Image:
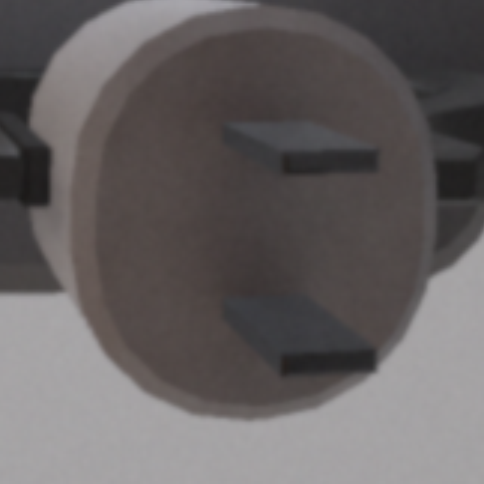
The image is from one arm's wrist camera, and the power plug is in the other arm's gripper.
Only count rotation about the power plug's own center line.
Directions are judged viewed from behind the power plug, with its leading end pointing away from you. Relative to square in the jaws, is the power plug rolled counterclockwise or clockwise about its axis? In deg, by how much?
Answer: Clockwise, 2°
